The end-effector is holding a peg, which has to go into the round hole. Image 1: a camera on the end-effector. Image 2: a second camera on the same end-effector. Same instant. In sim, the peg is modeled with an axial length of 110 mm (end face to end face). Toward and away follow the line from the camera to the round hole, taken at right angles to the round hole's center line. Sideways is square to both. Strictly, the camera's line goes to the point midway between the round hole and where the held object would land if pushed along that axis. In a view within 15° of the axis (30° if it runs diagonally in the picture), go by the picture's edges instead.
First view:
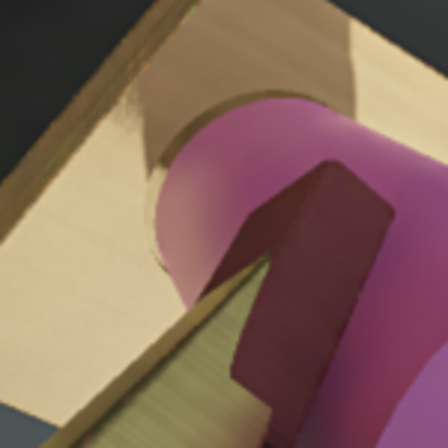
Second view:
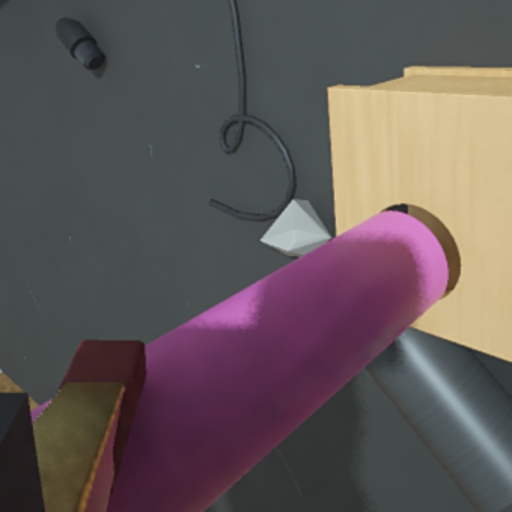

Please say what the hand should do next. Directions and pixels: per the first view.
It's lined up and straight, so slide it straight in.
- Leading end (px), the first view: x=269, y=200
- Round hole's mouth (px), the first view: x=258, y=192
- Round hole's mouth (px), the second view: x=412, y=253
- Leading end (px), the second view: x=400, y=260
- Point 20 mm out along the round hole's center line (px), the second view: x=372, y=282
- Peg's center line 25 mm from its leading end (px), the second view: x=345, y=299
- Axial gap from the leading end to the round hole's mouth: 6.5 mm
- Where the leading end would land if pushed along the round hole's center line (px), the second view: x=412, y=252
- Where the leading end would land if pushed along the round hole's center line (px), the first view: x=261, y=192
